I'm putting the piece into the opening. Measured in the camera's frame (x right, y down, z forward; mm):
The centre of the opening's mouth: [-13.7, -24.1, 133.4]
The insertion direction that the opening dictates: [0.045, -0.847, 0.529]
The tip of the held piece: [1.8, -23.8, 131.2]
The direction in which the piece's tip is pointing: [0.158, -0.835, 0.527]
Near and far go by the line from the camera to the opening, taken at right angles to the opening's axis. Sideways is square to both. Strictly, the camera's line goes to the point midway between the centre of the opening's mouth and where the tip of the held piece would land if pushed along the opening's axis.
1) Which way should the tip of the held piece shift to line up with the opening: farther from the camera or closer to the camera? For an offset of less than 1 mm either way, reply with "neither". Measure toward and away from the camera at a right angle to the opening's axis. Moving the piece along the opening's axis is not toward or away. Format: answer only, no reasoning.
farther
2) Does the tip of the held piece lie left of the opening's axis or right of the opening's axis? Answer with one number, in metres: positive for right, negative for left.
0.0154
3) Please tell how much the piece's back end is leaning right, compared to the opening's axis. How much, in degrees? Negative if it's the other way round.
-6.5
